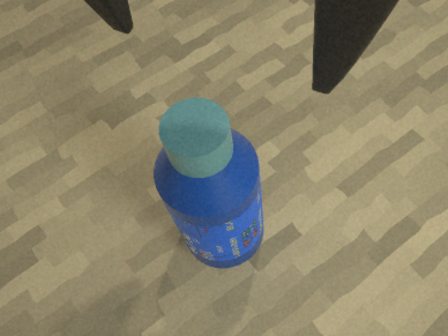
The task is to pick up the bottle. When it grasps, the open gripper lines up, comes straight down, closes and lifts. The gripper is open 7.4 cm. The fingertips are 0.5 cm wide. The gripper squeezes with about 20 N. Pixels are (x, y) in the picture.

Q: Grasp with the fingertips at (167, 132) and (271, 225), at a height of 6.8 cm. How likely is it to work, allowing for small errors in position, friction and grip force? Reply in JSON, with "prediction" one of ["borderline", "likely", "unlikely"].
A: {"prediction": "likely"}
